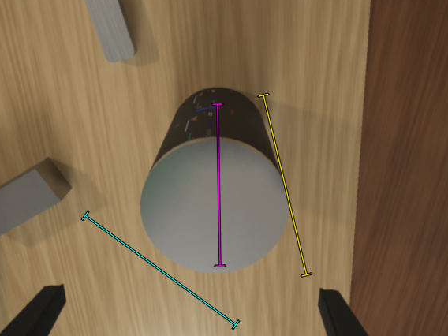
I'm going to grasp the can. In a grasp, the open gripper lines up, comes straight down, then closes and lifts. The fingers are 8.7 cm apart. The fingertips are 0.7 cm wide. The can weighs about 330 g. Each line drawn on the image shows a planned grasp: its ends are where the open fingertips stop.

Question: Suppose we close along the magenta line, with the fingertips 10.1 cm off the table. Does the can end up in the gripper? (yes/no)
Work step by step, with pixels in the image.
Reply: Open fingertips: (217, 104) and (220, 265)
Way in: clear.
The fingers overlap it by 2.1 cm from their tips.
Width at the pads: 6.5 cm
Once gripped, the pads press on it head-on.
Weight: about 330 g
Center of mass: (216, 162), 0.2 cm horizontally from the middle of where it's gripped
The pads can hold that.
Answer: yes
